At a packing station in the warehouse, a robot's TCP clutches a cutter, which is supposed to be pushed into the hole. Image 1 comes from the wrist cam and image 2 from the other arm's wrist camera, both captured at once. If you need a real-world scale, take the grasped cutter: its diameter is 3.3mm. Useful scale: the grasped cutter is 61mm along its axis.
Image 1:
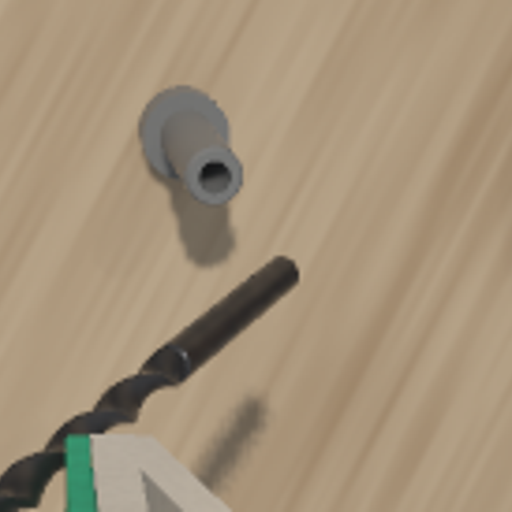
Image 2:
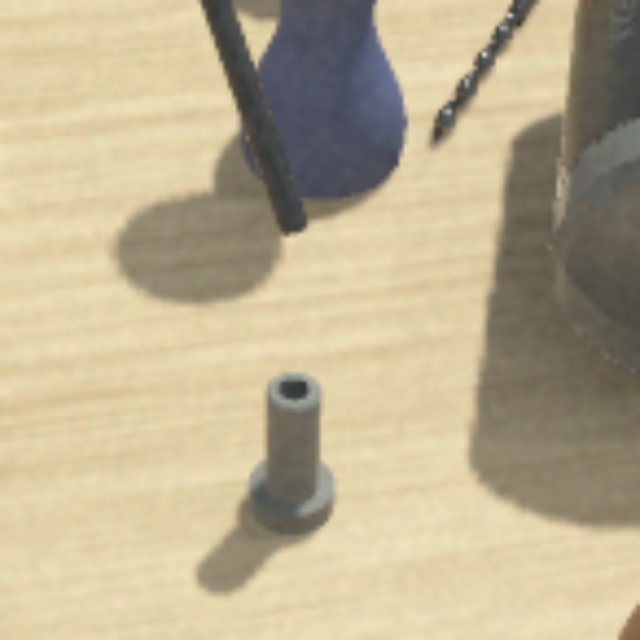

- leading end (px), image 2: [295, 231]
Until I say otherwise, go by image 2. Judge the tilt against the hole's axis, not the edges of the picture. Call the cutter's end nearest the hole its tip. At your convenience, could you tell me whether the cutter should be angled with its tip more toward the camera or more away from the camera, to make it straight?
Away
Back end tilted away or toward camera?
away
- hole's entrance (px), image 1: [215, 177]
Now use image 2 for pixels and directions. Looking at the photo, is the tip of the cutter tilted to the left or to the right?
To the right.
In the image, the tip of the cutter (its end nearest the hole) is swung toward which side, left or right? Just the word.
right
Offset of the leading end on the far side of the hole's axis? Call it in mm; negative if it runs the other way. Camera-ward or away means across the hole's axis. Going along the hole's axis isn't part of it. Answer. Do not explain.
-2.0
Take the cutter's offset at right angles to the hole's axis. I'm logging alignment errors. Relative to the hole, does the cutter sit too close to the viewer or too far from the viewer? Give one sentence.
It sits too close to the viewer.
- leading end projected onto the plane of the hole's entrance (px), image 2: [291, 401]
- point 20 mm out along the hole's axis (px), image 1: [257, 237]
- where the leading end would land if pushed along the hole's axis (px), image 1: [227, 190]
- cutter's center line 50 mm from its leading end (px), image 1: [46, 468]
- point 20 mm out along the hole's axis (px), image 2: [296, 259]
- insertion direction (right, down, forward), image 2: [-0.07, 0.76, 0.65]
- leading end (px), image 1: [284, 272]
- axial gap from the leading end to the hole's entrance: 25.7 mm
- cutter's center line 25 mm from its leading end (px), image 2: [219, 12]
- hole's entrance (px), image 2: [293, 389]
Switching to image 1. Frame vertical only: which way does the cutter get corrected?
Toward the top
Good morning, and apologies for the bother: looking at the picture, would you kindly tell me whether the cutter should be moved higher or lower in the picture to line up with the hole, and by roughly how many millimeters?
Higher, by 1.4 mm
